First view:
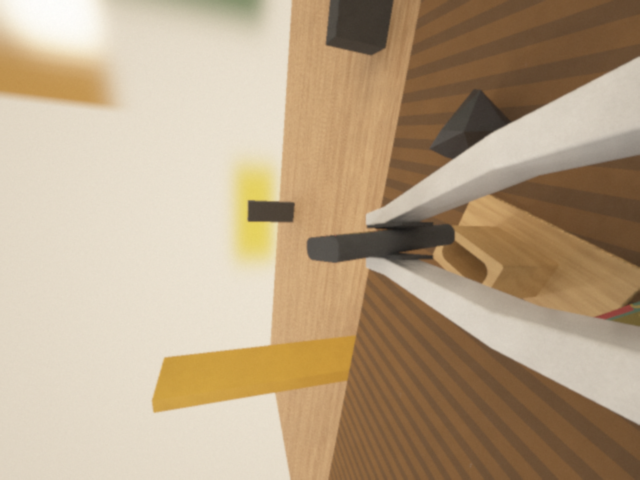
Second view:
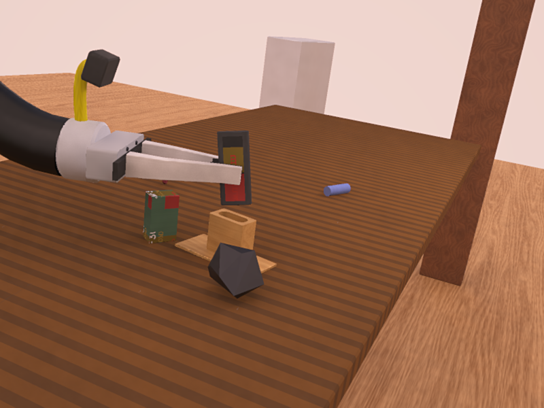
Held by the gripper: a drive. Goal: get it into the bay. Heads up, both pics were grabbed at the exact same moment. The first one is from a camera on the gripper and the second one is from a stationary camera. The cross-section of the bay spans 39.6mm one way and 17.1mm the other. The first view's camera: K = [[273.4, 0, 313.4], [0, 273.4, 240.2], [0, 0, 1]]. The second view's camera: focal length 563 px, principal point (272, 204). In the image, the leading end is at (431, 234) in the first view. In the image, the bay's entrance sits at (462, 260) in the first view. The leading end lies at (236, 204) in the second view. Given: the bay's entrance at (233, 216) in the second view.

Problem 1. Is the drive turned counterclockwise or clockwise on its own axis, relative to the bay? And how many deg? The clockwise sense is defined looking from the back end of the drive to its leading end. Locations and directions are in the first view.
Counterclockwise, 31.5 degrees
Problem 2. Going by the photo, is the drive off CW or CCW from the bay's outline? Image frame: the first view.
It's off 31.5° CCW.
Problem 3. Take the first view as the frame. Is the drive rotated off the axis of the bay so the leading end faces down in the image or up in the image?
Up
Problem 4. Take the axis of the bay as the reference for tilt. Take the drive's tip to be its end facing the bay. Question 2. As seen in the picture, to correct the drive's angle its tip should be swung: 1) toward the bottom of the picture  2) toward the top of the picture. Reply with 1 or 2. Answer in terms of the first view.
1
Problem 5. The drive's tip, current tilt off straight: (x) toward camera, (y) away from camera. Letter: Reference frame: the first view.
y
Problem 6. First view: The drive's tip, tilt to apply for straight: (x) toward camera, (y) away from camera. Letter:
x
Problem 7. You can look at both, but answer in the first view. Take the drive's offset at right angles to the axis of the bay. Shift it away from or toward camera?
Toward
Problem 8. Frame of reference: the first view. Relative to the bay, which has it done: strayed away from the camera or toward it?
away
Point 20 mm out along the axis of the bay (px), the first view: (438, 261)
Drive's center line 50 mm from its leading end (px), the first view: (371, 242)
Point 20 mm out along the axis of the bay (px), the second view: (234, 200)
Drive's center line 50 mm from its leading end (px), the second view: (234, 161)
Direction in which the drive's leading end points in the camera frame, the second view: [0.03, 0.98, 0.21]
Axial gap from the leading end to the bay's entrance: 22 mm
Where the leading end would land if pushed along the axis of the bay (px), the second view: (234, 222)
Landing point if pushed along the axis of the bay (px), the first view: (458, 235)
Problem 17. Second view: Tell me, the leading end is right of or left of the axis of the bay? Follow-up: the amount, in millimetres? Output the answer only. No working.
Right, 2 mm
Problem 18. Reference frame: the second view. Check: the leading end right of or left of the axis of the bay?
Right
